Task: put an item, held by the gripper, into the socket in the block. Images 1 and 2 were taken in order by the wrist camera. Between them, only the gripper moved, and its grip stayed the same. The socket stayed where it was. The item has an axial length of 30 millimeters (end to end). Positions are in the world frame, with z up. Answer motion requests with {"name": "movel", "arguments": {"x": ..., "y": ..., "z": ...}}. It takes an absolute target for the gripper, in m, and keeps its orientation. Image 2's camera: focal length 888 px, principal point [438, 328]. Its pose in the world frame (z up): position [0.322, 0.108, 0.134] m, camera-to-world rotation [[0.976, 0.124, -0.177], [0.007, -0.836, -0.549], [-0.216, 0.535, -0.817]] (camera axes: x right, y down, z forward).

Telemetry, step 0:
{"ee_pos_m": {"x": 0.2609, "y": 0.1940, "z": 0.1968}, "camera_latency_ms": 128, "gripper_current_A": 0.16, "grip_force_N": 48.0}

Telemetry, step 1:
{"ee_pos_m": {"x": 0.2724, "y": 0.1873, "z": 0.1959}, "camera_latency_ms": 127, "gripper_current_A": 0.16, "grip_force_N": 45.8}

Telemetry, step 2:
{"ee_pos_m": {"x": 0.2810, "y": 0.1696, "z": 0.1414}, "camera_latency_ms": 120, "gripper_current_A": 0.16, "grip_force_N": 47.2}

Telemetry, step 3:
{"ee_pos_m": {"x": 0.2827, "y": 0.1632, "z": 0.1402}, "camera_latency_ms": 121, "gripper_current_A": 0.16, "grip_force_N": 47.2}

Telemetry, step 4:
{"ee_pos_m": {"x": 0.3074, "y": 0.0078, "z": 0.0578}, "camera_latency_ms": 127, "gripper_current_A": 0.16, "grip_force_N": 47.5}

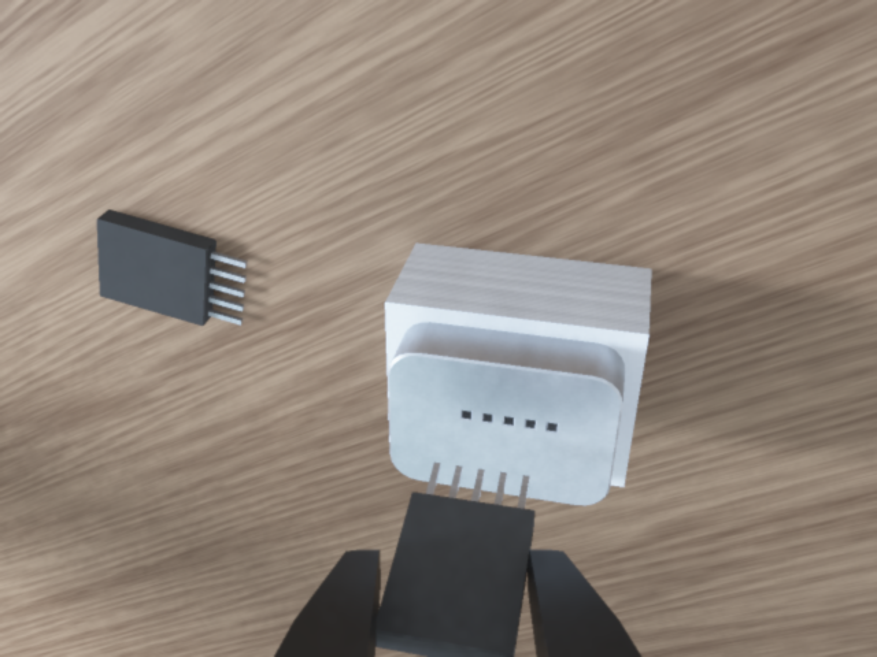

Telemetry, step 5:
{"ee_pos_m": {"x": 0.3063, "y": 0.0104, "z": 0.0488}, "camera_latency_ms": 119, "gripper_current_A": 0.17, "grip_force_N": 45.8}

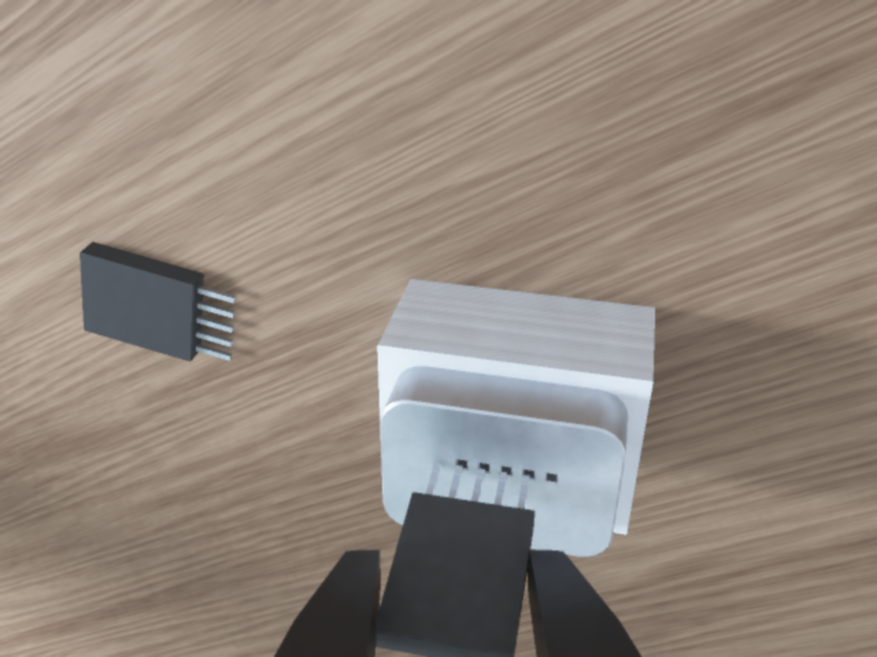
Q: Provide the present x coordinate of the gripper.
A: 0.3063 m
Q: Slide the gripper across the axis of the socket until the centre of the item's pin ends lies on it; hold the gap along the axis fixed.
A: {"name": "movel", "arguments": {"x": 0.3102, "y": 0.0108, "z": 0.0488}}
